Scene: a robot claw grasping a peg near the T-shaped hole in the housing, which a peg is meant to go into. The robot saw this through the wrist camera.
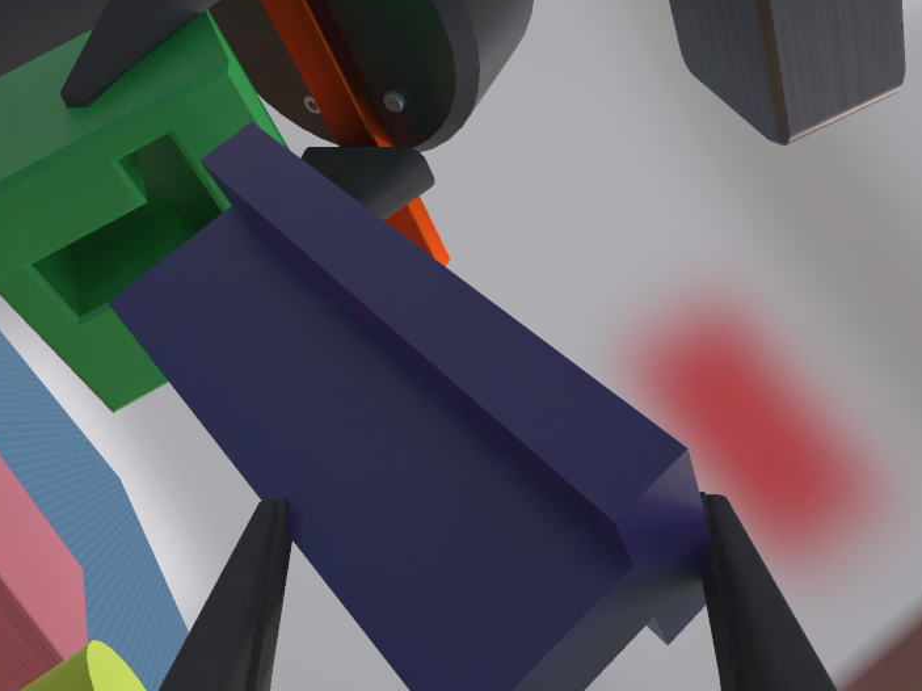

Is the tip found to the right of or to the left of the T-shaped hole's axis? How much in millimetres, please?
right, 11.5 mm

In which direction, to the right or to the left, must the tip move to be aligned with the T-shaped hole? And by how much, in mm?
left, 11.5 mm

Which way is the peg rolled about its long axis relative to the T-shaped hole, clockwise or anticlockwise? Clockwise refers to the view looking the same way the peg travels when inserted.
anticlockwise

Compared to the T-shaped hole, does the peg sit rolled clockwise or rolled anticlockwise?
anticlockwise

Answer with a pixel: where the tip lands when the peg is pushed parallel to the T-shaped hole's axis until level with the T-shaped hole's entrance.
(193, 180)

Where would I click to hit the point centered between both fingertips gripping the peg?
(492, 507)

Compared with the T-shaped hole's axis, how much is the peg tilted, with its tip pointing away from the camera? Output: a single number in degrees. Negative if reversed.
-1

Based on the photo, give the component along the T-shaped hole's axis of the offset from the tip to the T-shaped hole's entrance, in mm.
26.6 mm

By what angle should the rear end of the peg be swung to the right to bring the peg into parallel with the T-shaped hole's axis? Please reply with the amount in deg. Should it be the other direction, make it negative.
-17

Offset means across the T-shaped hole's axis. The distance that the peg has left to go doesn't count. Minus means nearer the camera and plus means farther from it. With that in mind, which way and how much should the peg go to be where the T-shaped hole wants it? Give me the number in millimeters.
+11.0 mm

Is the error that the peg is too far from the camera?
No

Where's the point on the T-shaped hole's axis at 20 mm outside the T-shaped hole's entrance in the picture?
(149, 315)

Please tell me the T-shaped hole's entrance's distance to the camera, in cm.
16.9 cm

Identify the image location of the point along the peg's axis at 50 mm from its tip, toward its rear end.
(416, 460)

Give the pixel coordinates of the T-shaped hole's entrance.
(137, 250)

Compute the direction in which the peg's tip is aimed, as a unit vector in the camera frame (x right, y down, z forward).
[-0.62, -0.47, 0.63]

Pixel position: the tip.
(218, 262)
